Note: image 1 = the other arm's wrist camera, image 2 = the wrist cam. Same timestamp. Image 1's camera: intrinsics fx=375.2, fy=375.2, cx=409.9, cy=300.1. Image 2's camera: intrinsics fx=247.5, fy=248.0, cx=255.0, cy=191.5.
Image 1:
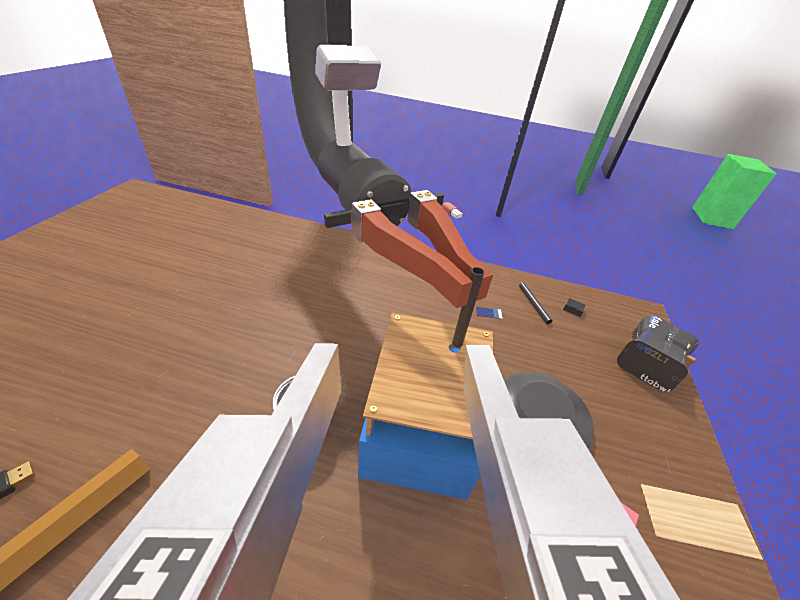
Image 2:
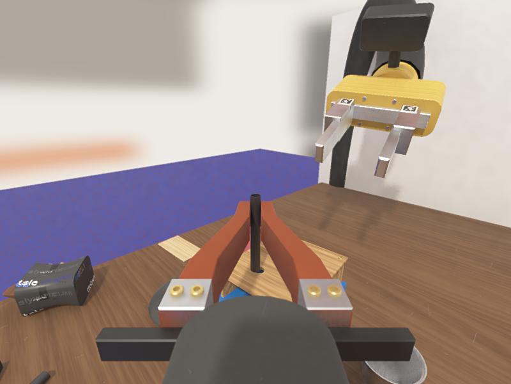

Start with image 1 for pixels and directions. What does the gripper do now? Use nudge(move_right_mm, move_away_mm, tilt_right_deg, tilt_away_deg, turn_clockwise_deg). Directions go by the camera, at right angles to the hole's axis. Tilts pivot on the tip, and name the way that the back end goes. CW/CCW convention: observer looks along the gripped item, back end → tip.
nudge(-1.2, -3.8, 0, 0, 0)
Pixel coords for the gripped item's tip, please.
x=457, y=343
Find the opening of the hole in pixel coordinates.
x=454, y=348
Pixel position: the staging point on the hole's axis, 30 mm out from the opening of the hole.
x=462, y=320
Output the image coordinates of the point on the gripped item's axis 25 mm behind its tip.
x=463, y=320
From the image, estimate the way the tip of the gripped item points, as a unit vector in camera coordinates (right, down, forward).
[-0.11, 0.74, 0.66]
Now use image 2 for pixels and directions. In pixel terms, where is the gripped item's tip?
x=255, y=269
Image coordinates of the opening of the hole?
x=259, y=270
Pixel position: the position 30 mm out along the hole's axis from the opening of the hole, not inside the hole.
x=259, y=240
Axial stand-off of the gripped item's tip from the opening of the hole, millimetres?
2.1 mm
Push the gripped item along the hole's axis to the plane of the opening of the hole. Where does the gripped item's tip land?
x=255, y=271
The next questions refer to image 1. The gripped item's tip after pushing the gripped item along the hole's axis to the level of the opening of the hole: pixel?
x=456, y=345
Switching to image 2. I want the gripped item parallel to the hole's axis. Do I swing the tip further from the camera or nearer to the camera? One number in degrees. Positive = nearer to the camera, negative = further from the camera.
0
